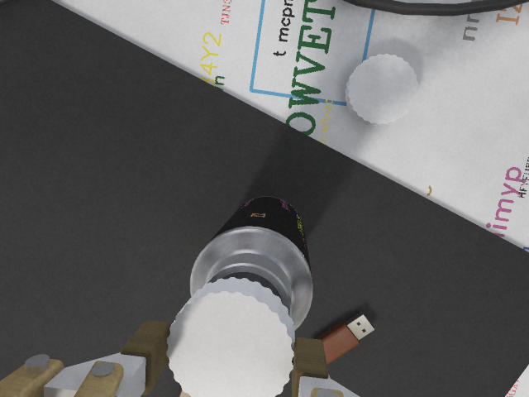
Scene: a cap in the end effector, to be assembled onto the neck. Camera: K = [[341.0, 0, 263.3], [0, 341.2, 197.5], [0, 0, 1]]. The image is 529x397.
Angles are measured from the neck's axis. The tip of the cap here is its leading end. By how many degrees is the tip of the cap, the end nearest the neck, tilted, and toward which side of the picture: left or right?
1.9° to the right
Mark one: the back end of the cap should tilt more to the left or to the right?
right
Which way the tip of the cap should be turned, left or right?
It should be turned to the left.
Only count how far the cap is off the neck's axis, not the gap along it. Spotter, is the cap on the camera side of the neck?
No
